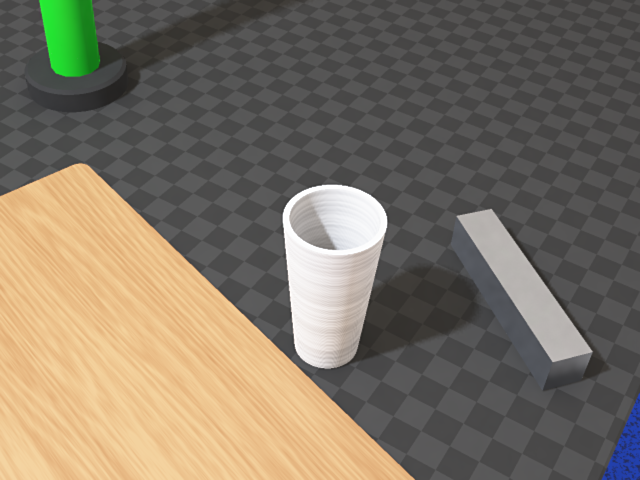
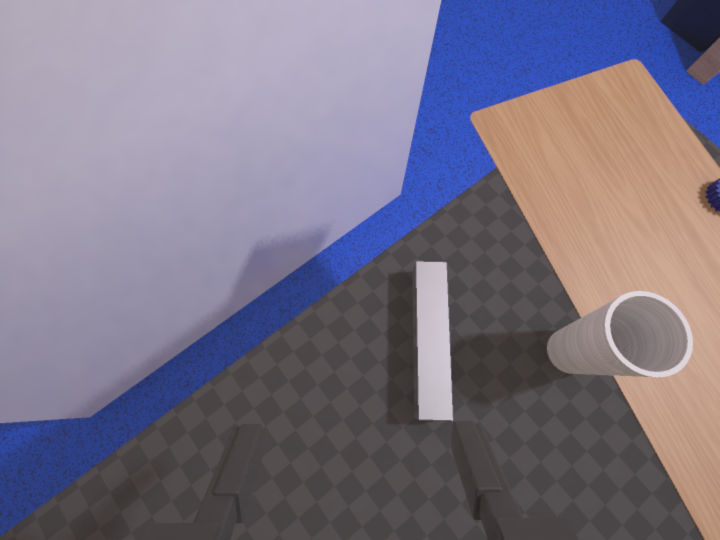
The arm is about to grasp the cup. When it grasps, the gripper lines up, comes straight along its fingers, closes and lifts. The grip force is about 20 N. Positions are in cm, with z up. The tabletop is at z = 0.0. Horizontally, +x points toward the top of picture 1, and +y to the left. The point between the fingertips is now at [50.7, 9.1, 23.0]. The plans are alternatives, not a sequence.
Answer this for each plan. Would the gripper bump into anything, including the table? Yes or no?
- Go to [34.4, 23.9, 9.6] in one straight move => Yes
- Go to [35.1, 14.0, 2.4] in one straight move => Yes
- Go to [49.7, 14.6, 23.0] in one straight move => No
